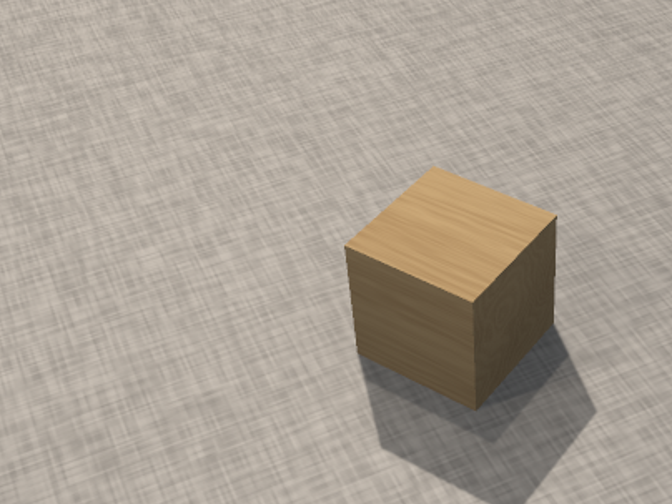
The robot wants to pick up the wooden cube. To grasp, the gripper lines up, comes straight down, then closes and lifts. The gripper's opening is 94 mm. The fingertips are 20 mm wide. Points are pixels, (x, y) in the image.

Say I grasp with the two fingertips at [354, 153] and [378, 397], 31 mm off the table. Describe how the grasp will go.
It slips out as the fingers close.
